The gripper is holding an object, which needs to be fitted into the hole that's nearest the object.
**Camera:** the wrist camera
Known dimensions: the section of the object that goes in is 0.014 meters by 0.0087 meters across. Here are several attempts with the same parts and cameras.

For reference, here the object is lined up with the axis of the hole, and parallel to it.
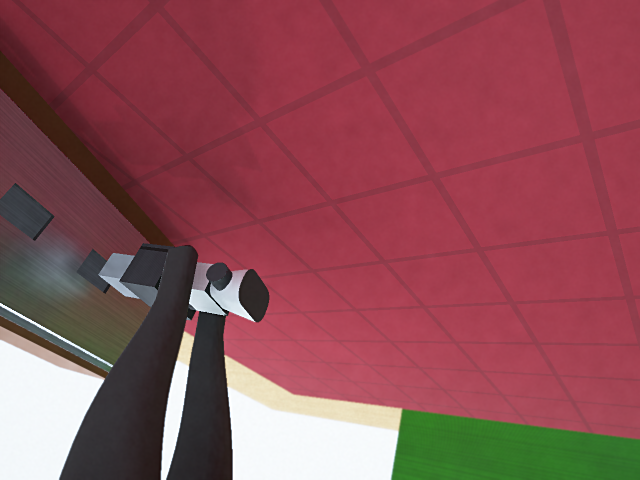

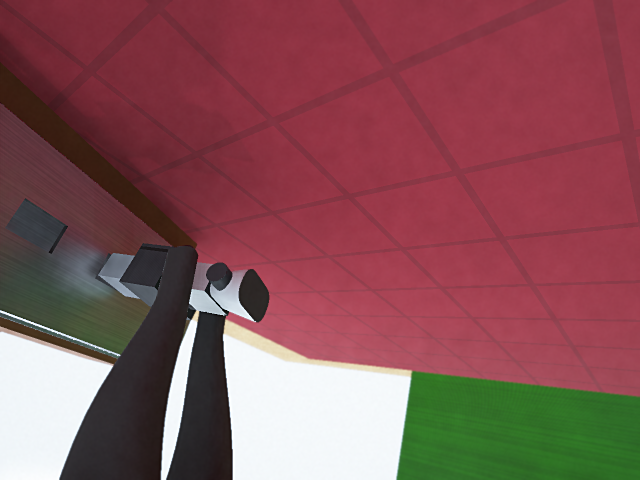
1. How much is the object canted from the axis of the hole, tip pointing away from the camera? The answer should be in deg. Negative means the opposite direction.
0.0
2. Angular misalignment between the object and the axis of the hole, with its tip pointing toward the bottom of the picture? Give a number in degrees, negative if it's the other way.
0.0
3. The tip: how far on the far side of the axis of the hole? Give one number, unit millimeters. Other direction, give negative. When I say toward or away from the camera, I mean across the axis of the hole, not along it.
-1.8
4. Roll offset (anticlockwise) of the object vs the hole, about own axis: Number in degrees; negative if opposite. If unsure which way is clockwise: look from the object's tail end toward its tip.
-6.9
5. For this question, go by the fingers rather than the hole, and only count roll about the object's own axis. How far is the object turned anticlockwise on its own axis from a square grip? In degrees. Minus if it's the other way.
0.0
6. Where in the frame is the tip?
(117,274)
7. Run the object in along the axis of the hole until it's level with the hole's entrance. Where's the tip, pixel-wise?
(113,274)
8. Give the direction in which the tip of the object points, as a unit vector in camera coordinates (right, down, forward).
[-0.93, -0.09, 0.35]

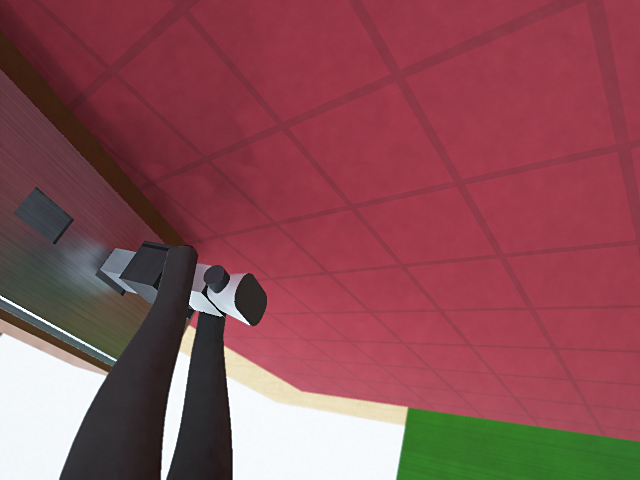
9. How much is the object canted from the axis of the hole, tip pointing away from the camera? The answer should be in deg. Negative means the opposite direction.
+1.0
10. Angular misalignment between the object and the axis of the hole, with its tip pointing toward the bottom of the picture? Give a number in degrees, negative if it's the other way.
-2.6
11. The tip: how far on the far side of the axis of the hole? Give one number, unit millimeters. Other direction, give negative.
-1.1
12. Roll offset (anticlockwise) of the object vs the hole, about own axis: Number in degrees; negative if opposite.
-0.7
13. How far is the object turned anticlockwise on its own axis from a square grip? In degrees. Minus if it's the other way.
0.0
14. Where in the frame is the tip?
(119,269)
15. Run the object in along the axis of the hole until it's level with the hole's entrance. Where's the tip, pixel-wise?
(115,268)
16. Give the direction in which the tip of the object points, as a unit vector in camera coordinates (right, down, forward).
[-0.91, -0.14, 0.38]

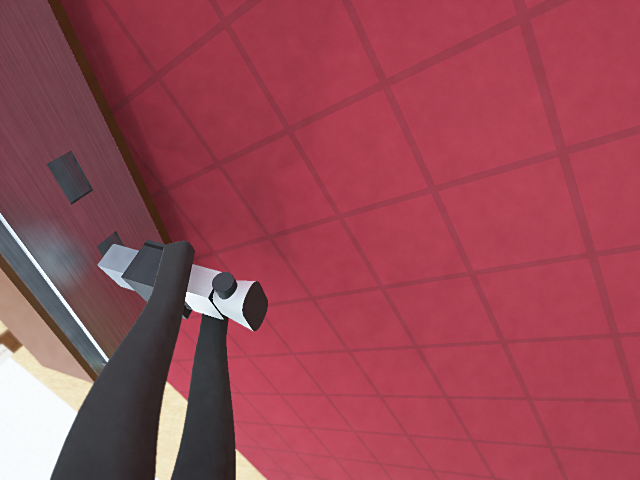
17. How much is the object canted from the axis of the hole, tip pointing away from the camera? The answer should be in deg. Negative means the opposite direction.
-6.2
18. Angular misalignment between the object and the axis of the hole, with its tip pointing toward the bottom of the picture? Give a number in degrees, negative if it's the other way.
-5.3
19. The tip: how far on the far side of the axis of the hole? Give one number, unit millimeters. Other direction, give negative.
-9.1
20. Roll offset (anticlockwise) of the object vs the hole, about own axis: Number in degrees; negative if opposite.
+16.5
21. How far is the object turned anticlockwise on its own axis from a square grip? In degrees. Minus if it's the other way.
-0.1
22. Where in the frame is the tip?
(115,265)
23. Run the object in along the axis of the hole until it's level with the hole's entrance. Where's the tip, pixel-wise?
(91,260)
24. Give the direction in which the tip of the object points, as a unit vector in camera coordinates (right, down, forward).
[-0.93, -0.22, 0.29]

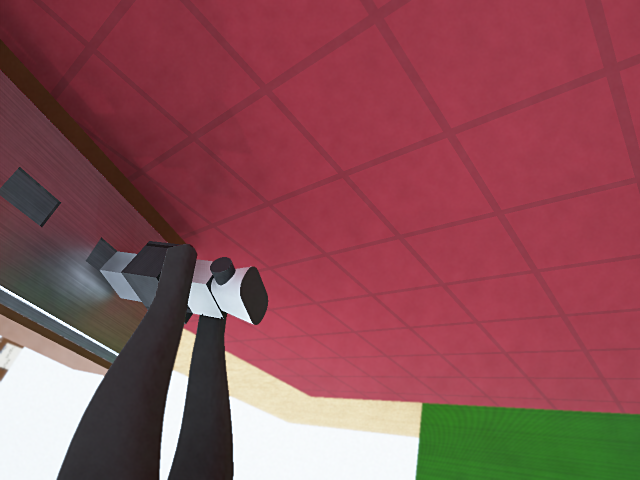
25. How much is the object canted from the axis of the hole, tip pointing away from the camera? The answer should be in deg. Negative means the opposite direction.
-1.2
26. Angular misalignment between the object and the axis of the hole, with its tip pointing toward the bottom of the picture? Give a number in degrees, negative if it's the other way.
-3.6
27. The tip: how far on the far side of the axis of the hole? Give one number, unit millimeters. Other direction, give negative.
+2.1
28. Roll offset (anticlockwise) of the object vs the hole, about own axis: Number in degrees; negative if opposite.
-12.0
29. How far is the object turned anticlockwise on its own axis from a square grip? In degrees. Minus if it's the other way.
-12.0
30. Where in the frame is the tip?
(117,274)
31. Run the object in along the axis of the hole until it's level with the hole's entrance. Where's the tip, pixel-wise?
(112,274)
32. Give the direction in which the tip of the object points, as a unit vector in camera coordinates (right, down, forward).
[-0.93, -0.09, 0.35]

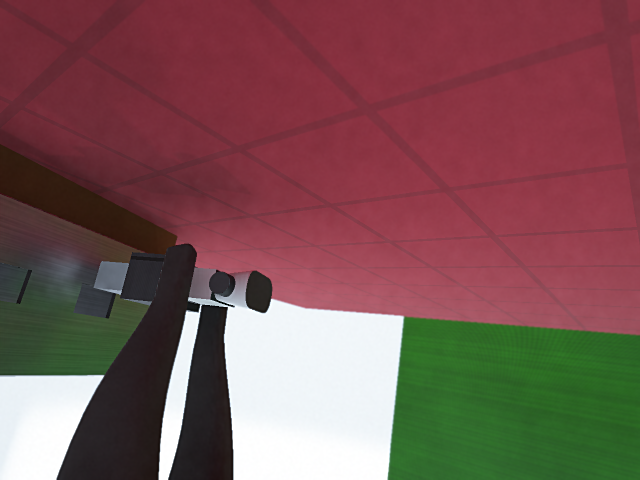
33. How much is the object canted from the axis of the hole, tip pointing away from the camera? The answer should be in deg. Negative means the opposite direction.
-2.4
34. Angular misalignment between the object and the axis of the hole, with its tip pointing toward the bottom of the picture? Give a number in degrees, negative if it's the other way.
+1.8
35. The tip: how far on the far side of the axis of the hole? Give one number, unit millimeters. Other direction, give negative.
+0.3
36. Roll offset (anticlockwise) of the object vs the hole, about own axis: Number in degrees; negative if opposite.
-0.1
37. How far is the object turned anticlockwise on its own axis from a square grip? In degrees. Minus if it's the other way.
+18.4
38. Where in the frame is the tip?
(112,278)
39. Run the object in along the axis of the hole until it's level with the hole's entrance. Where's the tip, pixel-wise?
(102,277)
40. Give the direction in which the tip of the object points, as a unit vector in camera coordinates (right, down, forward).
[-0.96, -0.05, 0.27]

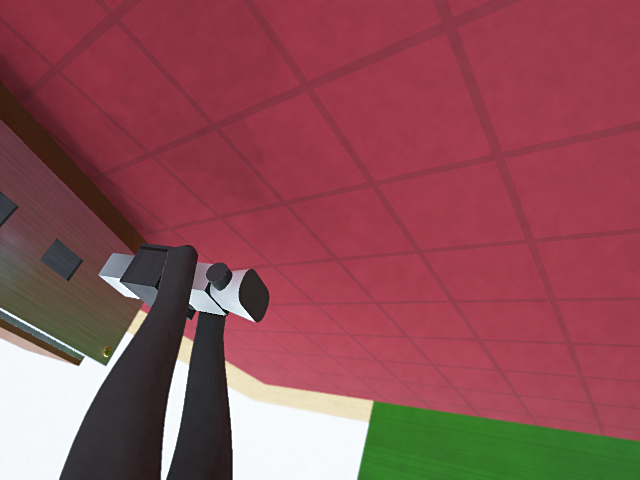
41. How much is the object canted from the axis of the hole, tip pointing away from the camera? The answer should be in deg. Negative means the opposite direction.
+2.2
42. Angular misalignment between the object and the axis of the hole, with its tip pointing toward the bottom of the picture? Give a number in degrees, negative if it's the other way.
+1.8
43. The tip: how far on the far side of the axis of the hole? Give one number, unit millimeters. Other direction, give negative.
-1.5
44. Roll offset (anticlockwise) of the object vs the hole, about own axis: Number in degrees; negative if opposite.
0.0
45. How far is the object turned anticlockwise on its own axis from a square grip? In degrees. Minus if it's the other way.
0.0
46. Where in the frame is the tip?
(117,274)
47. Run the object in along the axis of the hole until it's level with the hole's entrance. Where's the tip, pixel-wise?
(58,262)
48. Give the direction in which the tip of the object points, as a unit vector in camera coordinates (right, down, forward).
[-0.93, -0.09, 0.35]
